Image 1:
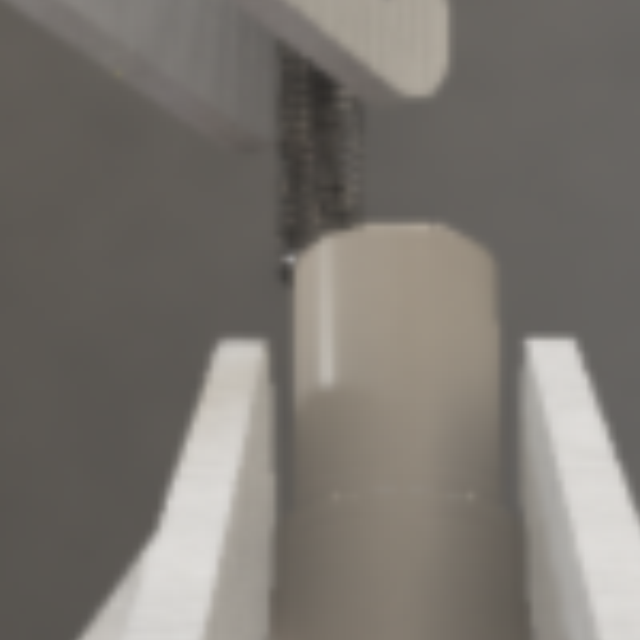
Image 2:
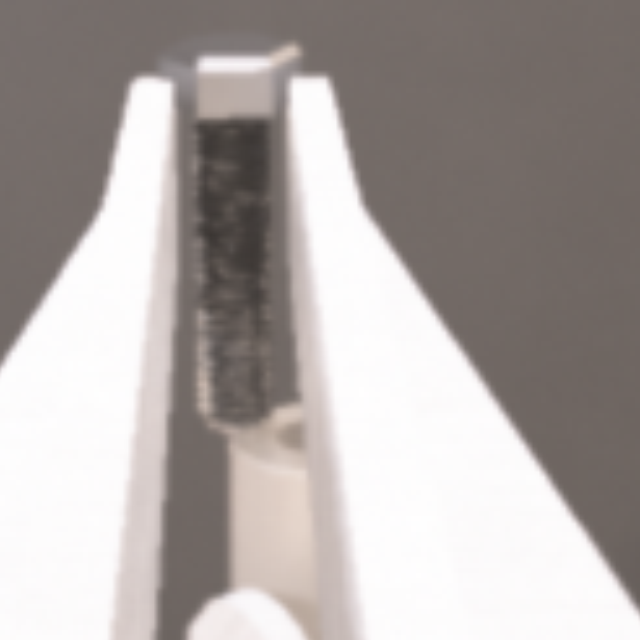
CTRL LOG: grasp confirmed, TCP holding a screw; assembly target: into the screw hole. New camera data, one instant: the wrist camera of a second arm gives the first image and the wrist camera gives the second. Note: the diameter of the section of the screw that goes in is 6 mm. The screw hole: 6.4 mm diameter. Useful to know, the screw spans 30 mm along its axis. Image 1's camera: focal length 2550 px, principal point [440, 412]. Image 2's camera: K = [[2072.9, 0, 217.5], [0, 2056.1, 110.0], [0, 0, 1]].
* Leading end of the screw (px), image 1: [320, 275]
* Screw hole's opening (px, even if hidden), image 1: [394, 268]
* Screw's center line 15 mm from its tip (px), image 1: [320, 84]
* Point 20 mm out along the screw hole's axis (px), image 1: [390, 11]
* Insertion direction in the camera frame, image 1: [0.02, 0.91, -0.41]
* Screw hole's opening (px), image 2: [314, 436]
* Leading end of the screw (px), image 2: [235, 417]
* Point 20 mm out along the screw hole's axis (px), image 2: [314, 195]
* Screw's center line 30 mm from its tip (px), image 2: [230, 49]
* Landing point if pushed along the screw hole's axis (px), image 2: [235, 434]
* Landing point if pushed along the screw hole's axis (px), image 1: [320, 294]
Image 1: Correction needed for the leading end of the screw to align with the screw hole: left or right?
Right
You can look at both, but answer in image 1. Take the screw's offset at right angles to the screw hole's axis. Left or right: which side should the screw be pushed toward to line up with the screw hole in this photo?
right
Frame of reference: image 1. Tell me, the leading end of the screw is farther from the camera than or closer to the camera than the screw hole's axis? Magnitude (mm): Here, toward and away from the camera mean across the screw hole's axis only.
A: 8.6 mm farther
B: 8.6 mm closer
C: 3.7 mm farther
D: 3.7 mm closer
C
